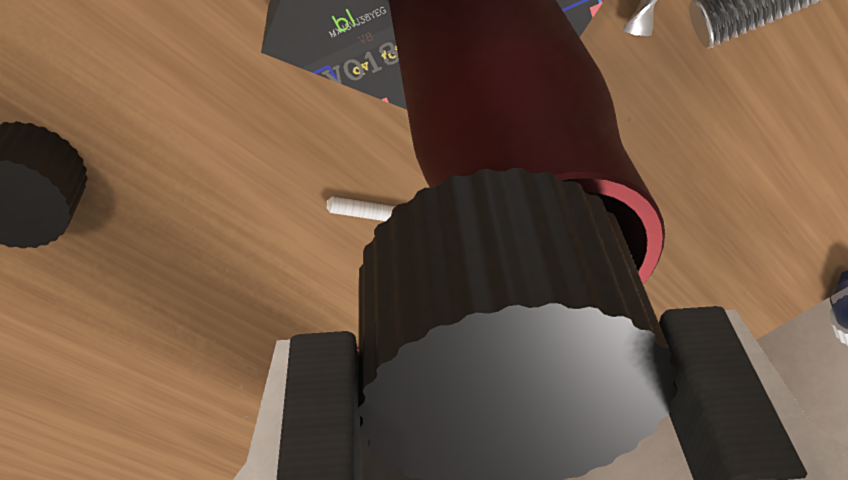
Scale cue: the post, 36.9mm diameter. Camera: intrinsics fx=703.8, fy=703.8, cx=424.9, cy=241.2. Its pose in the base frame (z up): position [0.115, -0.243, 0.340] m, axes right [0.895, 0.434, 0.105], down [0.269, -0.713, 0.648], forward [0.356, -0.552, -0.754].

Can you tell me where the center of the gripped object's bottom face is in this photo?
(491, 275)

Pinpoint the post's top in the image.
(561, 261)

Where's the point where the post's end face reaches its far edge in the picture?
(578, 324)

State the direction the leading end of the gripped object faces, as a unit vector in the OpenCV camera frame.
[-0.07, -0.67, 0.74]

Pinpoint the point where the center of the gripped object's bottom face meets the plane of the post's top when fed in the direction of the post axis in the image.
(487, 256)

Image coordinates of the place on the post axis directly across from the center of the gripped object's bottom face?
(568, 279)

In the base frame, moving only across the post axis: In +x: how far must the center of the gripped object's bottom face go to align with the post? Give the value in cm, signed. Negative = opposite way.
1.30

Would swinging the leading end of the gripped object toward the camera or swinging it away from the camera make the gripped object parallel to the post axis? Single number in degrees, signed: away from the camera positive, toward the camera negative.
1

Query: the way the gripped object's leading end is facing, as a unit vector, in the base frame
[0.02, 0.04, -1.00]

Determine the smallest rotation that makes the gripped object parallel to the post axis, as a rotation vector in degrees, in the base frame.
[-3, 1, 0]

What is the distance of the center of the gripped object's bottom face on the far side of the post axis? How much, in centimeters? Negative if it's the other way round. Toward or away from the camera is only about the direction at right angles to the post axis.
-0.63

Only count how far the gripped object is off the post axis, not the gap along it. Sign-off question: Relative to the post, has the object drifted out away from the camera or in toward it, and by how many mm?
In toward the camera, 6.3 mm

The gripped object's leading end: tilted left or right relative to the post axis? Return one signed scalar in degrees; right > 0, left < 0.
3

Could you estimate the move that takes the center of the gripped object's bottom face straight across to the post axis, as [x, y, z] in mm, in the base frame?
[13.0, 3.7, 0.0]

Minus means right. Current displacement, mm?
11.9 mm

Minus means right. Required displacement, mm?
-11.9 mm
